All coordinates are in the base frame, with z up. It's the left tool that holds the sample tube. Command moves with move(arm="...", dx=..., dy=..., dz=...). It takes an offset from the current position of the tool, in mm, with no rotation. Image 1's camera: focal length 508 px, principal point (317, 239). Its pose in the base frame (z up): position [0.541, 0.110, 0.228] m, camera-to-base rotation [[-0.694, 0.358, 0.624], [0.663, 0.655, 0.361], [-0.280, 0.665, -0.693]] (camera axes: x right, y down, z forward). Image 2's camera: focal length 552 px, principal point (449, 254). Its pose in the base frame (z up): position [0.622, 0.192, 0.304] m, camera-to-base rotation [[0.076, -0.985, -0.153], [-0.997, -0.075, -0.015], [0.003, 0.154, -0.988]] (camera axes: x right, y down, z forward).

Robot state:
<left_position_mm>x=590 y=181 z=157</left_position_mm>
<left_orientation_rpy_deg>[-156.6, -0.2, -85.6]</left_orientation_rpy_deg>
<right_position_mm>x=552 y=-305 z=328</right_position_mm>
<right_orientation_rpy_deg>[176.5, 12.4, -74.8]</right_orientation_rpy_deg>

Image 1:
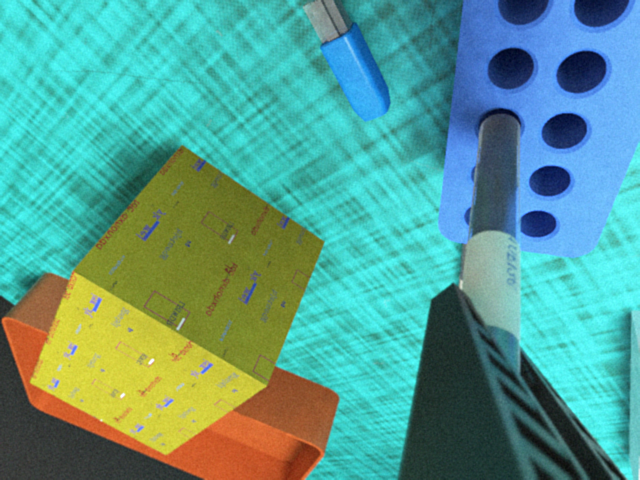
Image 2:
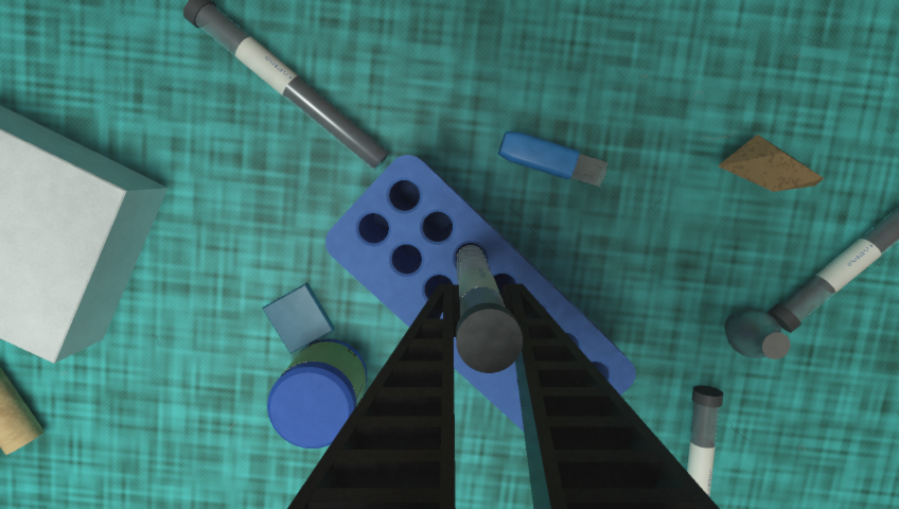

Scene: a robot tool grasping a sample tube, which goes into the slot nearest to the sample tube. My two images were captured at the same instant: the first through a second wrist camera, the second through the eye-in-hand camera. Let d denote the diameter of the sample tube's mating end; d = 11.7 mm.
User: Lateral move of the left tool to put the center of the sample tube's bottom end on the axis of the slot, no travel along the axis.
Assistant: move(arm="left", dx=0, dy=0, dz=0)

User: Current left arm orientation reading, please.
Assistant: [-156.6, -0.2, -85.6]

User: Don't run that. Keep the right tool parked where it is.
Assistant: move(arm="right", dx=0, dy=0, dz=0)
